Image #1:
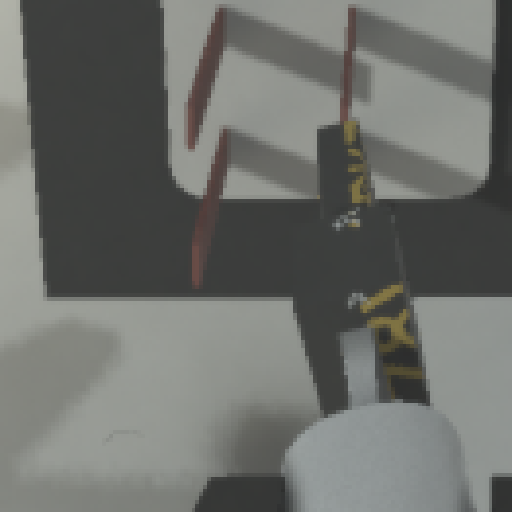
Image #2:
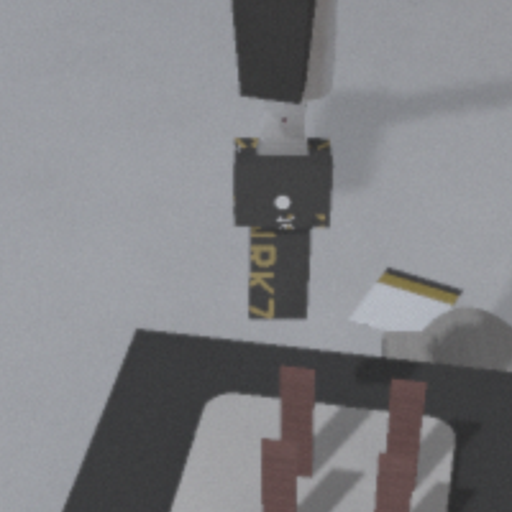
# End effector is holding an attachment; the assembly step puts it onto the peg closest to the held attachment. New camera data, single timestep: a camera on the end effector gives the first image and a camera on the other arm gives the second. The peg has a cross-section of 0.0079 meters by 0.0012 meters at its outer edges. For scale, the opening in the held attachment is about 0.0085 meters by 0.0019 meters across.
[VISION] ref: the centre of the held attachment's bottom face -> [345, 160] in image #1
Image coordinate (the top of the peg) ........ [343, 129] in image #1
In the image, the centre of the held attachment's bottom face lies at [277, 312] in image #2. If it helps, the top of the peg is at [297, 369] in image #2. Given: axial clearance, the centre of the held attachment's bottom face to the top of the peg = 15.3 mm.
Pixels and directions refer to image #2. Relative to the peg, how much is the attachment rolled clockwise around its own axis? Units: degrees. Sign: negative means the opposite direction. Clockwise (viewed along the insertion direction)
-12
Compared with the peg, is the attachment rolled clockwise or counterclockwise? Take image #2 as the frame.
counterclockwise
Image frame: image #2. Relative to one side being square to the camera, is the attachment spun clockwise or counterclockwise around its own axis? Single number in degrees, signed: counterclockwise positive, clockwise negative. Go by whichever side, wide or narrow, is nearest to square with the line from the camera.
3
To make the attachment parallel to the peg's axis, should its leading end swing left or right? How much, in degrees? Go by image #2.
2 deg right
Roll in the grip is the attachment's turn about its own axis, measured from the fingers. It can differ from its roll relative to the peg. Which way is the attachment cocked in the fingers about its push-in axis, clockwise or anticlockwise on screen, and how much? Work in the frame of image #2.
anticlockwise, 12°
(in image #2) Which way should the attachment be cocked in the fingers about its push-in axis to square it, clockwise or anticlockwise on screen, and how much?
clockwise, 12°
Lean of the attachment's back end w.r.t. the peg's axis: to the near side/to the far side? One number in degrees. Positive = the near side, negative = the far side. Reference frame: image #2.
-5
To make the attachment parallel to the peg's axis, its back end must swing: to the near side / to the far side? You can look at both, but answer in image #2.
near side
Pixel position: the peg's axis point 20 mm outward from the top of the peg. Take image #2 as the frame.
[298, 300]
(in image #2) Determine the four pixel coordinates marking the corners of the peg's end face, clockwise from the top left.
[281, 365], [315, 369], [314, 373], [280, 369]
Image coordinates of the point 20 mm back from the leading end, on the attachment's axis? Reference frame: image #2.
[280, 233]
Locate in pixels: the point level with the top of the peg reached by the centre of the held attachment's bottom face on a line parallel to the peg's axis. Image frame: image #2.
[277, 364]
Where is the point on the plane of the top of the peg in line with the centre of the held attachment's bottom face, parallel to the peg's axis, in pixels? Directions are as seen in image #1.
[349, 103]
